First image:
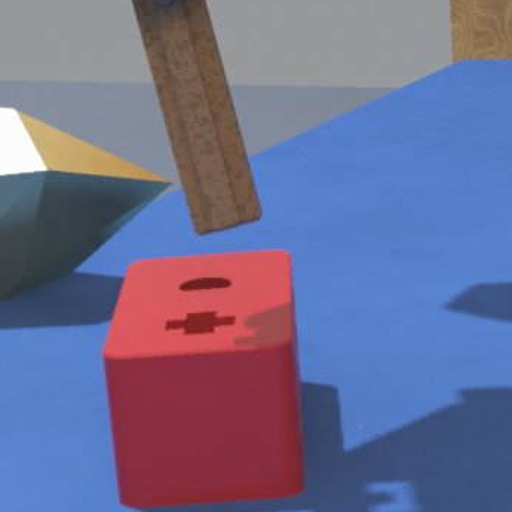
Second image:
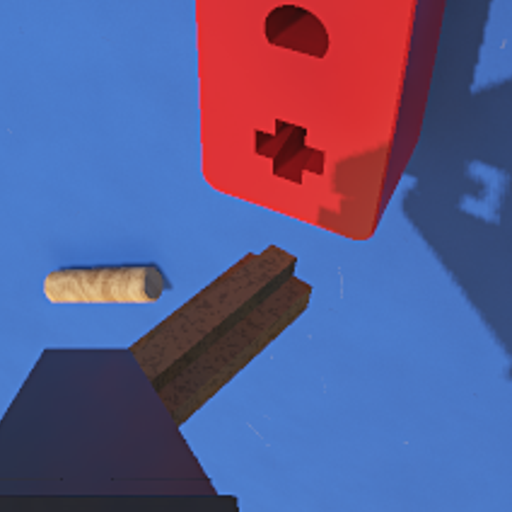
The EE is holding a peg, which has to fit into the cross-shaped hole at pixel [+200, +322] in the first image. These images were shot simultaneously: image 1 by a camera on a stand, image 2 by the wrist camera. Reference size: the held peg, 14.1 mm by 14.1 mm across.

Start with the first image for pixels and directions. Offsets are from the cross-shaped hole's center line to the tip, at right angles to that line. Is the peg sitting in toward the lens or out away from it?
in

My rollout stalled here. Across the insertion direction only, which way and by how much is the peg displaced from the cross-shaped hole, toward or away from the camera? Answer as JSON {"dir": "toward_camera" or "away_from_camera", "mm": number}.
{"dir": "toward_camera", "mm": 10.2}

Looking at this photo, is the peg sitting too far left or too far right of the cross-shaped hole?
It's sitting too far right.

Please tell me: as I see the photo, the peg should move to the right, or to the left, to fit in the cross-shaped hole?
To the left

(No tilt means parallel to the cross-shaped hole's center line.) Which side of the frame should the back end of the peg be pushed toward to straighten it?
Right

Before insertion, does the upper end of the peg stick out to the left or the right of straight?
left

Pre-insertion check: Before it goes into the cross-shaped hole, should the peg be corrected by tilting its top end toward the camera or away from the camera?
Its top end should be tilted 13° toward the camera.

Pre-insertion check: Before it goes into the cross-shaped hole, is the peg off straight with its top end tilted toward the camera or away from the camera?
Its top end is tilted 13° away from the camera.

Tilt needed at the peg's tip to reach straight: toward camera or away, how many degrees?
Away, 13°
